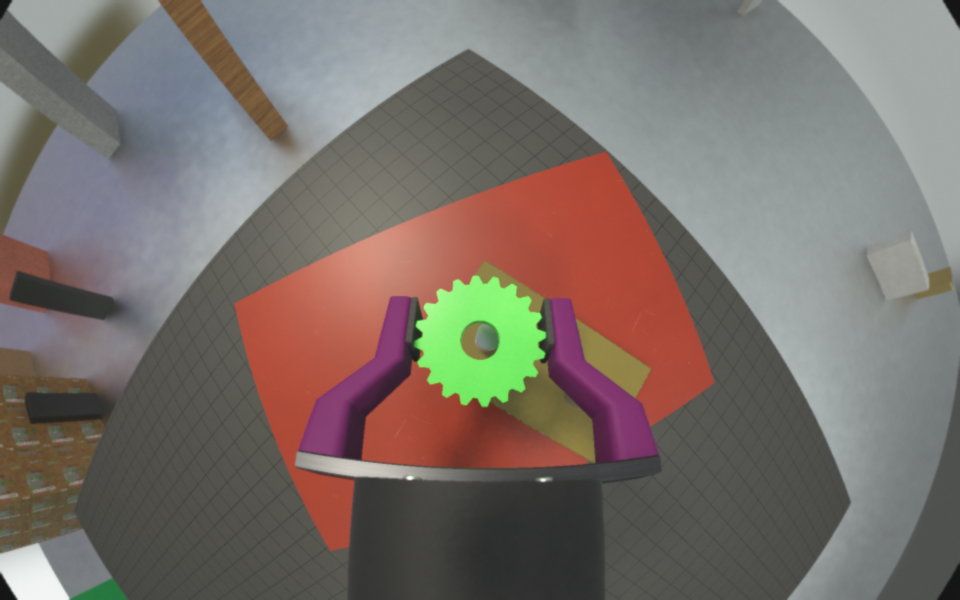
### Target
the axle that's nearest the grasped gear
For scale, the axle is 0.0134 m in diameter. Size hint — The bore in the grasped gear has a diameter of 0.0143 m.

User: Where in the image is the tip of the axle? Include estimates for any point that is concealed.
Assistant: (490, 335)
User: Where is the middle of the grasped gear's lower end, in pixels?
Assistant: (480, 341)
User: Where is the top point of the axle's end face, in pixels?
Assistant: (490, 321)
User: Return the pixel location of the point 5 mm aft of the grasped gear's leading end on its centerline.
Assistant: (480, 340)
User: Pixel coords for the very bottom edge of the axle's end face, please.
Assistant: (490, 350)
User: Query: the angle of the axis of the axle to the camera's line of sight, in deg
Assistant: 5°
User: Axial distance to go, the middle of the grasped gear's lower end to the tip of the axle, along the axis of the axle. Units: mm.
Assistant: Unclear from nearly end-on: roughly 25 to 42 mm. A side view would help.
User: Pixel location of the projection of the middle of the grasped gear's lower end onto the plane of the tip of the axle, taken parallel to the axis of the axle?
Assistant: (478, 344)
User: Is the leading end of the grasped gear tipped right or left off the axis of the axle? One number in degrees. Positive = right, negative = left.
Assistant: +1
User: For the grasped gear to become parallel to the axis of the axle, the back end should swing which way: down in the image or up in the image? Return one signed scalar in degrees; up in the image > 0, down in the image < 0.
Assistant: -2
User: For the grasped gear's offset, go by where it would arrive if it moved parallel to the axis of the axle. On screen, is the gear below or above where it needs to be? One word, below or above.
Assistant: below
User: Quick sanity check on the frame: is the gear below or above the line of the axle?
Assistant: Below
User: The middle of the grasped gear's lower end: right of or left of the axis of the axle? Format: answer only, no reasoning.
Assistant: left
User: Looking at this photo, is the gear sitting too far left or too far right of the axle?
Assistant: It's sitting too far left.
